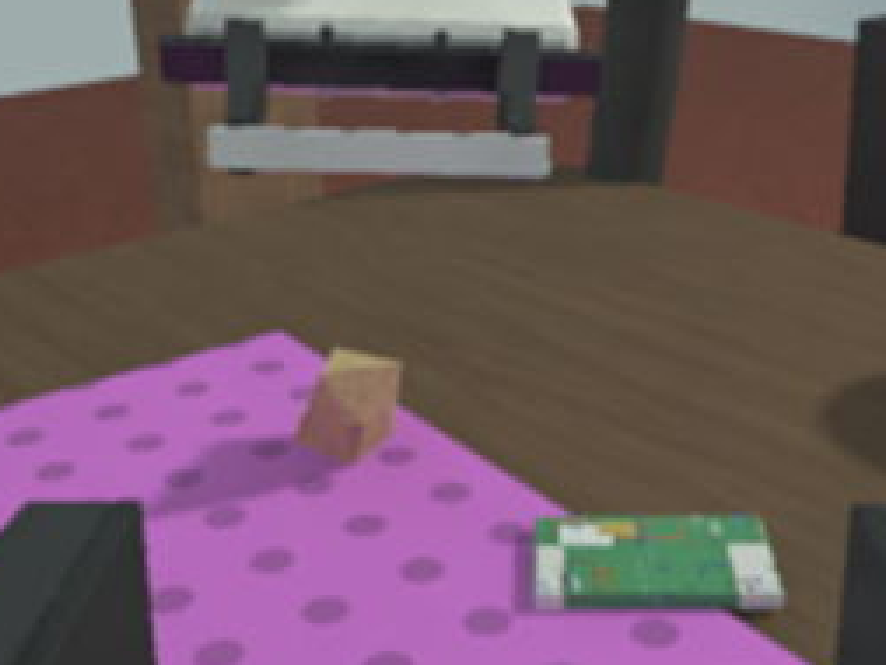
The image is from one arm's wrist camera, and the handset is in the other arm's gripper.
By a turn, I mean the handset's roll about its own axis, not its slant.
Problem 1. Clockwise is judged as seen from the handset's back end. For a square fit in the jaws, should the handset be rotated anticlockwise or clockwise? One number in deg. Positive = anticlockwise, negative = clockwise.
0
